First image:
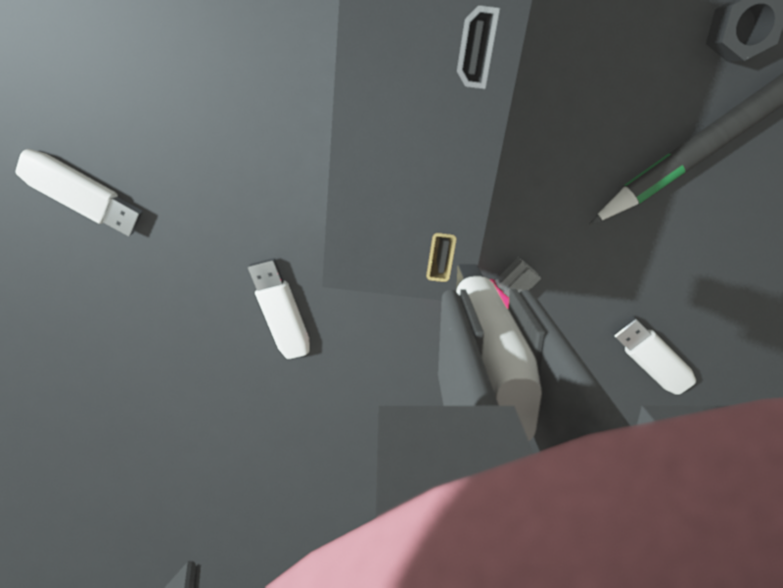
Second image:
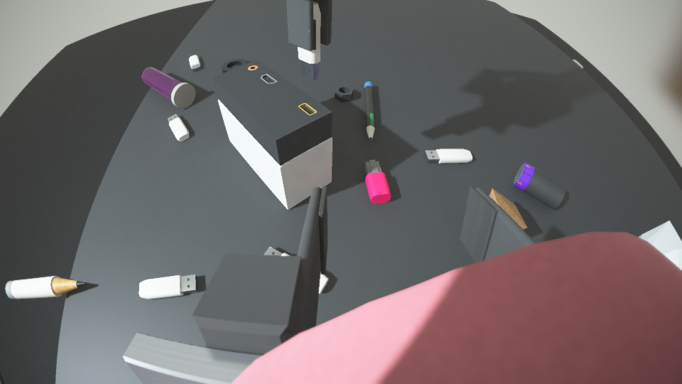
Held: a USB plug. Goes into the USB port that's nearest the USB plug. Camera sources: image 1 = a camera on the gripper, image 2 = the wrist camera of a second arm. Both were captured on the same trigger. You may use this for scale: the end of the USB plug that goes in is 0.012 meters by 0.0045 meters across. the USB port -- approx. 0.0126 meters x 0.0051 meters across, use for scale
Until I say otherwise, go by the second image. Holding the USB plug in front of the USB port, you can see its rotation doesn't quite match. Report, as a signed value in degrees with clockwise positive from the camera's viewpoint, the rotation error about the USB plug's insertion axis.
-6.4 degrees

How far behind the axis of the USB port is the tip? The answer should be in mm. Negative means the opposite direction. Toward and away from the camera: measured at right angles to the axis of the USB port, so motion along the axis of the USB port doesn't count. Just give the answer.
3.2

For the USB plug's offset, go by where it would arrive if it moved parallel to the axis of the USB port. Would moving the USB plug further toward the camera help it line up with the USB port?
Yes

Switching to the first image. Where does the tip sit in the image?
(465, 287)

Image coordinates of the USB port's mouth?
(441, 257)

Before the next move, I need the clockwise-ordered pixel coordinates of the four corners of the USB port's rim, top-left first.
(435, 235), (453, 237), (446, 279), (428, 277)

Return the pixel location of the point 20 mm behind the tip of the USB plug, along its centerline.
(481, 325)

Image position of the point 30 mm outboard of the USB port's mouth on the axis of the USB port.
(452, 303)

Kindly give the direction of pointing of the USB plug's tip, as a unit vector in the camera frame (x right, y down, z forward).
[0.00, -0.39, 0.92]

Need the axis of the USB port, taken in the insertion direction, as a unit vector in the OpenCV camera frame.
[0.02, -0.42, 0.91]

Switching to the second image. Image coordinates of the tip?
(309, 76)

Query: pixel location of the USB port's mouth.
(307, 109)

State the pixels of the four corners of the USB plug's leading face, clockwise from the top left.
(300, 74), (306, 72), (319, 78), (313, 81)

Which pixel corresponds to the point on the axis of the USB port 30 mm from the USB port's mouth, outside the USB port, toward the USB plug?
(305, 70)

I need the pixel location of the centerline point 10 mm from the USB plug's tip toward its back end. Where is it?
(309, 62)

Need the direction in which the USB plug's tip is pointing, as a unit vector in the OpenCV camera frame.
[-0.04, 0.63, 0.78]

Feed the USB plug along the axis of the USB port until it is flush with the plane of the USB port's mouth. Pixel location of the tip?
(310, 106)

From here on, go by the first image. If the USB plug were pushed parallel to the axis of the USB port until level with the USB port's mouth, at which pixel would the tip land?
(455, 255)
